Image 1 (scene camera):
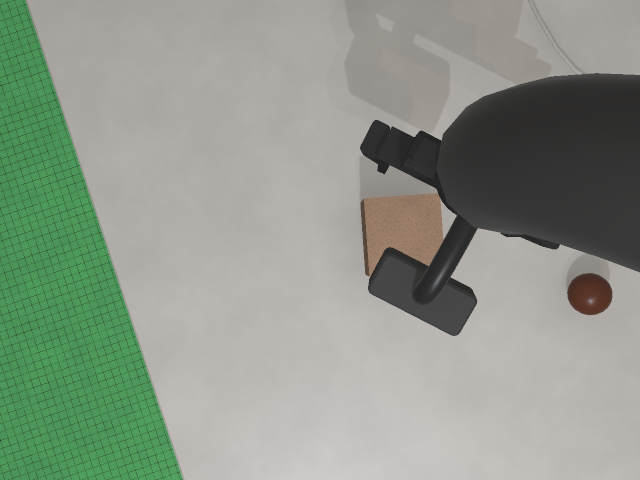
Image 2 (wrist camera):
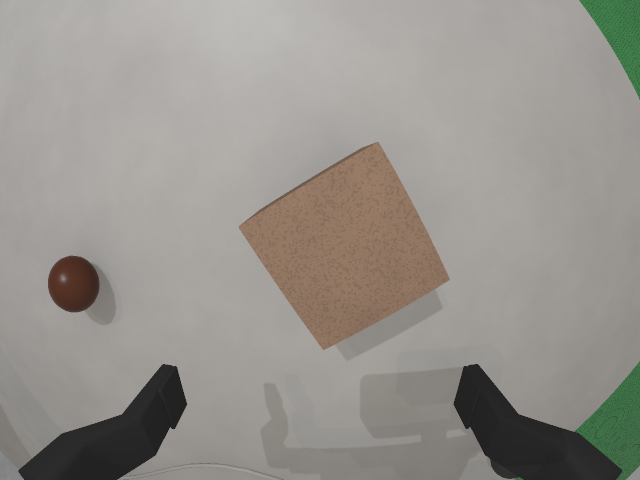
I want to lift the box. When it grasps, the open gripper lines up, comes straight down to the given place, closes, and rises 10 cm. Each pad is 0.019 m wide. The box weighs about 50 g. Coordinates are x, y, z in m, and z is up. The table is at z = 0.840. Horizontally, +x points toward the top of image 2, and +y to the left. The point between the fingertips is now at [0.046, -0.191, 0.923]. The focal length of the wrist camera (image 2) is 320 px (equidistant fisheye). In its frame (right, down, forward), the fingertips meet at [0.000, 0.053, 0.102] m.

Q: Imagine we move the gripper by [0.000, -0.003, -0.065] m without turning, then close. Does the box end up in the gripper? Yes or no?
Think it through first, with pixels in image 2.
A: Open fingertips: [231, 311] and [418, 310]
Their height above the table: 0.018 m
Way in: clear.
The fingers overlap it by 0.031 m from their tips.
They meet a corner or a slope.
That's too steep for friction to hold.
Answer: No

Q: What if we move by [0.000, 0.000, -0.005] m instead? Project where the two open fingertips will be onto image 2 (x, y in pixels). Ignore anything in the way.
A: [186, 378] and [453, 378]

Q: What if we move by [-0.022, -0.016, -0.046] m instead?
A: [251, 365] and [446, 360]
